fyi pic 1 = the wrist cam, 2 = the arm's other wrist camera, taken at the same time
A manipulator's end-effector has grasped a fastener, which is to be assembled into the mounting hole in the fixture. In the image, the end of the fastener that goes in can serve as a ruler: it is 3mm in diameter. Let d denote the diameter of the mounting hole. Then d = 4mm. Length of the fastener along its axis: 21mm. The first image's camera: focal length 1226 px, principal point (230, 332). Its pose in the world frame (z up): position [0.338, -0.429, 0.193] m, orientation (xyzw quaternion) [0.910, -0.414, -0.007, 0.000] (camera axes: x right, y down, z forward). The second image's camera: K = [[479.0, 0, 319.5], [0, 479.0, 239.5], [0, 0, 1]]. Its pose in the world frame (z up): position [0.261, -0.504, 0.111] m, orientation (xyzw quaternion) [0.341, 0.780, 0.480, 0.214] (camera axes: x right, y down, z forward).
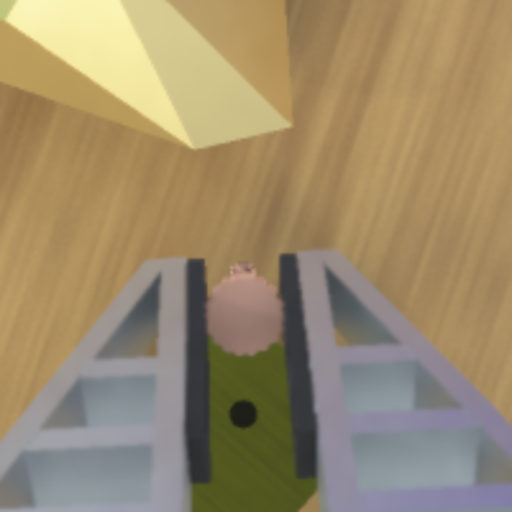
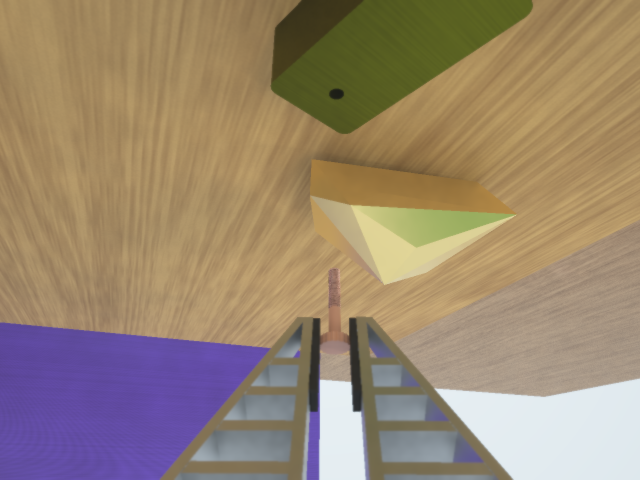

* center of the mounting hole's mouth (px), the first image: (243, 414)
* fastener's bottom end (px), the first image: (242, 275)
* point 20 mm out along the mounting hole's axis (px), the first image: (243, 425)
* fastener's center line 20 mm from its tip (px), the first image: (244, 313)
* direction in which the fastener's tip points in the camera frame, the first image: [0.00, -0.22, 0.98]
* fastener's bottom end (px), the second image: (334, 270)
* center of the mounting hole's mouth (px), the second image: (336, 94)
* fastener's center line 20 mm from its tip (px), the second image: (334, 341)
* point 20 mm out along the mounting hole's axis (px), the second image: (337, 156)
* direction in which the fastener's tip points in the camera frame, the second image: [0.01, -0.78, 0.63]
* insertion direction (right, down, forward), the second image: [0.01, -0.89, 0.45]
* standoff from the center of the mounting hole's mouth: 43 mm
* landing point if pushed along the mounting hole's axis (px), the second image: (333, 137)
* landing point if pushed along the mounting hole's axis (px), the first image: (243, 287)

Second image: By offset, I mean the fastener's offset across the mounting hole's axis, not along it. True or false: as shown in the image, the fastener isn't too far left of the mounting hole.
False

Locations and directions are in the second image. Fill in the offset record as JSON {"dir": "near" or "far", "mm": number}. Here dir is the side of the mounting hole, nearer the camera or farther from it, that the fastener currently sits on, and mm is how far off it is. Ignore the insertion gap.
{"dir": "far", "mm": 18}

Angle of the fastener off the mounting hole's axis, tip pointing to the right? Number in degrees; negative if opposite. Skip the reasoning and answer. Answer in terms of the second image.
0

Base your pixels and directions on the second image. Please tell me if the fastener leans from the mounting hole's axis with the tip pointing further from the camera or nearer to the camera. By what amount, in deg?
further, 12 deg

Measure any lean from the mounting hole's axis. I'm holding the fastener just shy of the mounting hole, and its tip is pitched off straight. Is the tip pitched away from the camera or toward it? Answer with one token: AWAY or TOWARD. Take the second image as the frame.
AWAY

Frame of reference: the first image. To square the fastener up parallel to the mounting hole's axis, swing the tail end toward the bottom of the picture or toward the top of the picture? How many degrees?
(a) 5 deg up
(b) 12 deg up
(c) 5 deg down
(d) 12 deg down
b

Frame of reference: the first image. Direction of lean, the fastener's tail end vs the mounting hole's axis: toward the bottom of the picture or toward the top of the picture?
down

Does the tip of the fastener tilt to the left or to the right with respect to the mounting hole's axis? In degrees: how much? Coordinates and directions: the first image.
left, 1 deg
